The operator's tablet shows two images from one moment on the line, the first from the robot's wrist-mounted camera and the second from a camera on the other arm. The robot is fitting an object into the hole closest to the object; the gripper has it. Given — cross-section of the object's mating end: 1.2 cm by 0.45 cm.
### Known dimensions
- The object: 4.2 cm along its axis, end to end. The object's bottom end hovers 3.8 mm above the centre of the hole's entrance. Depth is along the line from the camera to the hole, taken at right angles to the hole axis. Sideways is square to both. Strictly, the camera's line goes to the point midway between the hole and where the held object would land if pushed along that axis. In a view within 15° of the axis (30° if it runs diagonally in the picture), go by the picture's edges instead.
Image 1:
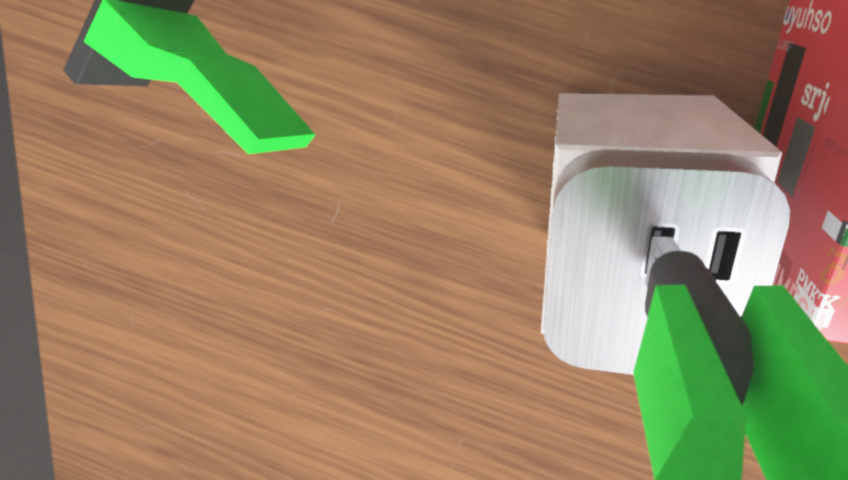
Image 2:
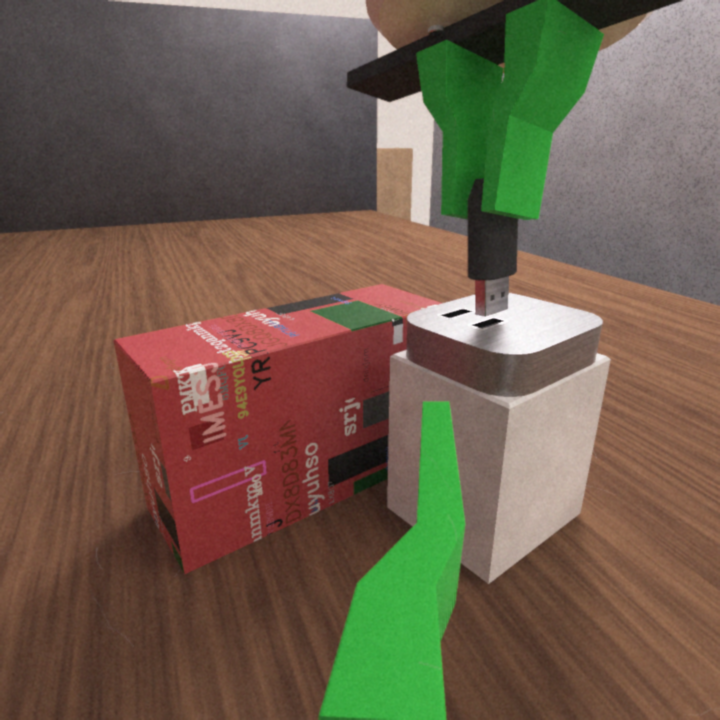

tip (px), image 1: [658, 260]
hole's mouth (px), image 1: [659, 251]
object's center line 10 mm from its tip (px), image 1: [670, 282]
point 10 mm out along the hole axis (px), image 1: [666, 272]
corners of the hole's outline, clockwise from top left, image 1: [651, 225], [676, 227], [666, 276], [643, 274]
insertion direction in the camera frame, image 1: [0.23, -0.43, 0.87]
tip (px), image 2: [491, 312]
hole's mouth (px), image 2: [488, 323]
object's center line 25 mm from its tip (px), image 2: [492, 234]
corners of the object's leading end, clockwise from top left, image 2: [474, 315], [497, 307], [508, 309], [485, 317]
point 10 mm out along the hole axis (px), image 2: [490, 293]
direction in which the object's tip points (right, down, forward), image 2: [0.07, 0.95, 0.32]
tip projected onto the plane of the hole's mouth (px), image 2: [490, 323]
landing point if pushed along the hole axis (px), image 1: [656, 253]
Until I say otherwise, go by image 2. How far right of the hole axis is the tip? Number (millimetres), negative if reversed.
0.8
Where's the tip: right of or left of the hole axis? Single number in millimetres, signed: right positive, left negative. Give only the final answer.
0.8
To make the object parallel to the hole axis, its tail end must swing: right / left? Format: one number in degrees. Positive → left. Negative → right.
-4
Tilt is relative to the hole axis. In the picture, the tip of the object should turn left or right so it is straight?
left
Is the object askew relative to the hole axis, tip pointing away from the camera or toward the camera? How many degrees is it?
toward, 3 degrees
